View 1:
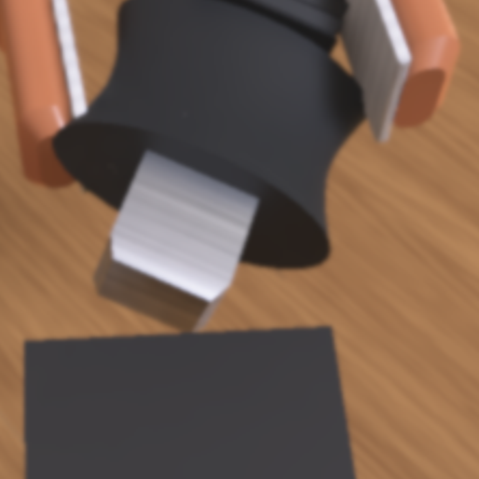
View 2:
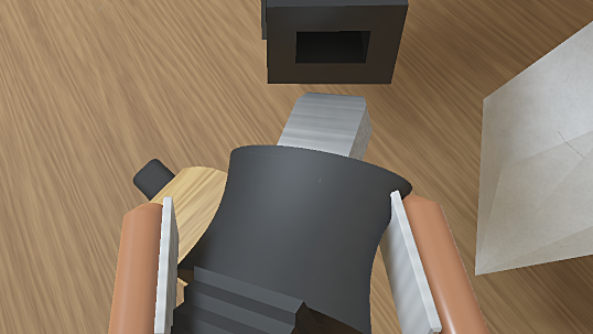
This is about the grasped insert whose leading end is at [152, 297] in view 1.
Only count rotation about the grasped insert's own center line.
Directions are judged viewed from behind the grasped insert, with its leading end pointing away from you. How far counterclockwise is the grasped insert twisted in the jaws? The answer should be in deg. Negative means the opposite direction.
21

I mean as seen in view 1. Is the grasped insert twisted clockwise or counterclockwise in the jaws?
clockwise

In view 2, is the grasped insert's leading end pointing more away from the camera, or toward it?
away
